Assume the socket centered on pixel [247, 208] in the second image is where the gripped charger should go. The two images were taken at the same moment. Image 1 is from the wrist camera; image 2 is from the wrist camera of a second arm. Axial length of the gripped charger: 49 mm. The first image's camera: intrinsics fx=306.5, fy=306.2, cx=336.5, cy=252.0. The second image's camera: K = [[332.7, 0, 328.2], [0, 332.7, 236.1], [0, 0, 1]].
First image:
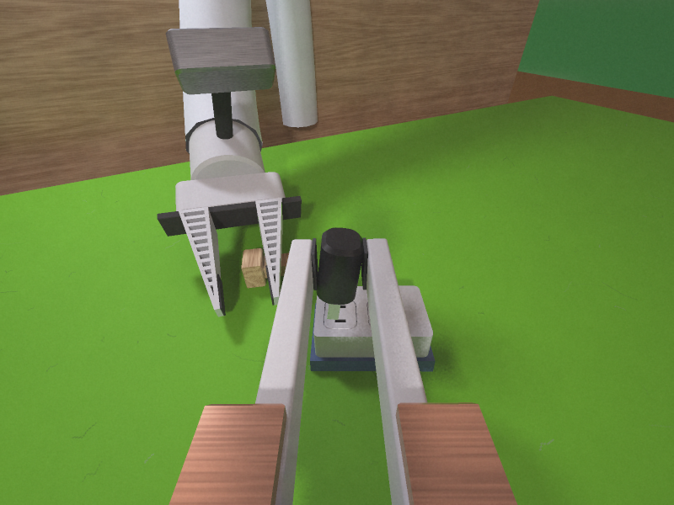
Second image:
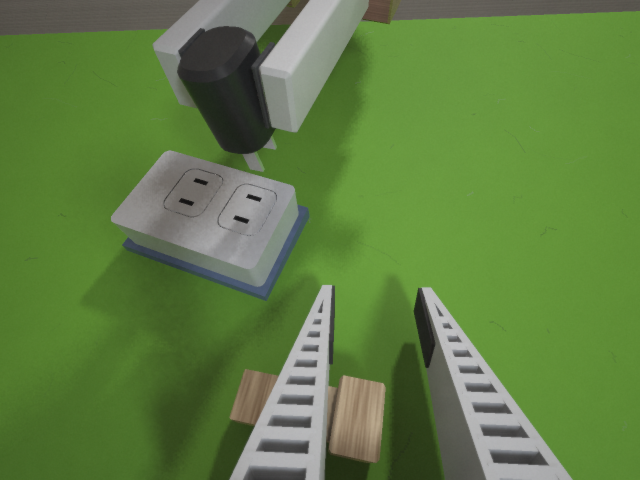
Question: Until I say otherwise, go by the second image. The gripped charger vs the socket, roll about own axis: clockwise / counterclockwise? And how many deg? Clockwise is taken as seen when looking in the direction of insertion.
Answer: 1 degree counterclockwise
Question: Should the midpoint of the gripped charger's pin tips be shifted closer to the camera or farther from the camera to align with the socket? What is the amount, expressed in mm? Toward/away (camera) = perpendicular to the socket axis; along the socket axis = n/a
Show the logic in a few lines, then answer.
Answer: The second image: tip at [264, 158], socket at [247, 208]
The first image: tip at [332, 311], socket at [340, 313]
Let g be the gap along the axis, d the offset away from the second image's camera, and s the offset to the right in the second image
s ≈ 13.4 mm
In the second image it looks 17.6 mm out along the axis: 0.61 g + 0.79 d - 0.06 s = 17.6
In the first image it looks 1.4 mm out along the axis: 0.7 g - 0.55 d - 0.46 s = 1.4
Solving: g = 18.1 mm, d = 9.3 mm
=> 9.3 mm closer
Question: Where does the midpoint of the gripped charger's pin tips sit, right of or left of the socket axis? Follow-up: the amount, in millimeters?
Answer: 13.4 mm right
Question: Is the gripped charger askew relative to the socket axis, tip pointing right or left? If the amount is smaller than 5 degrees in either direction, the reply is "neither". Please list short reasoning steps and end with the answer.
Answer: Tip at [264, 158]
30 mm back along its center line: [237, 99]
If it were straight, that would be at [248, 98]
The difference has a component of 11.2 px left
At about 2.87 px/mm, that's 11.2 / 2.87 = 3.9 mm
Its rear end leans asin(3.9 / 30) = 7° that way, so its tip points right
=> right
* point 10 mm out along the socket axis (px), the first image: [340, 302]
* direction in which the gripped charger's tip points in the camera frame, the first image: [-0.12, 0.84, 0.52]
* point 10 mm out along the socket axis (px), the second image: [242, 195]
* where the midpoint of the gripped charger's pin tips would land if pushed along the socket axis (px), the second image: [270, 185]
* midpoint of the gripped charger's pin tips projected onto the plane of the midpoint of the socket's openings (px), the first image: [333, 332]
